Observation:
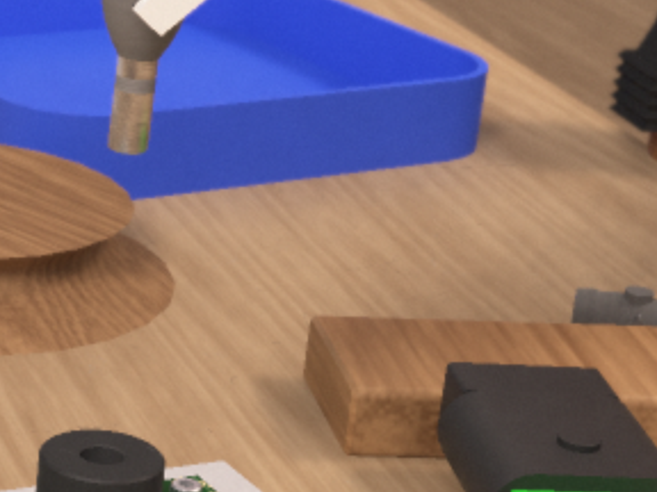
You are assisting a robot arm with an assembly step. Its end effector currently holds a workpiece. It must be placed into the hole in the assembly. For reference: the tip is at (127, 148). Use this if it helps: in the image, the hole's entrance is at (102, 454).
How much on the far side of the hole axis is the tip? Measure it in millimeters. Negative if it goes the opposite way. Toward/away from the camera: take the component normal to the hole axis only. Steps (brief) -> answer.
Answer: Tip at (127, 148), hole at (102, 454)
Gap along the axis ≈ 47.2 mm
Pushed straight in, it lands at (99, 446)
Its miss has a component of 7.5 px away from the camera
Scale that way ≈ 2.74 px/mm
Offset = 7.5 / 2.74 = 2.7 mm
Final answer: 2.7
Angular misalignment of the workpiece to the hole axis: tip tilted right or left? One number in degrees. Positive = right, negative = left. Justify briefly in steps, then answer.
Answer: Tip at (127, 148)
10 mm back along its center line: (135, 81)
If it were straight, that would be at (133, 80)
The difference has a component of 1.7 px right
At about 7.08 px/mm, that's 1.7 / 7.08 = 0.2 mm
Its back end leans asin(0.2 / 10) = 1° that way, so its tip points left
Final answer: -1
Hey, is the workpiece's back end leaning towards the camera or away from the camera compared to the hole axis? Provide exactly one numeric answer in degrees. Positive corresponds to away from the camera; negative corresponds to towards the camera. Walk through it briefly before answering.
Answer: If it were straight, the workpiece would be seen about 73° from end-on
It's seen about 71° from end-on
Its back end leans 73 - 71 = 2° towards the camera, so its tip points away from the camera
Final answer: -2
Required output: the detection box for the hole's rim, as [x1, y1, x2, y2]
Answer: [80, 445, 124, 463]
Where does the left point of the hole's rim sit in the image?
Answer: (80, 452)
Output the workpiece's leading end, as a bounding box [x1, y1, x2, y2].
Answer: [107, 141, 147, 154]
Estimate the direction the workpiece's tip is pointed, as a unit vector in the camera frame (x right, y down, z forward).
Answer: [-0.07, 0.91, 0.40]
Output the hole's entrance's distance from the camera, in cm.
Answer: 36.1 cm
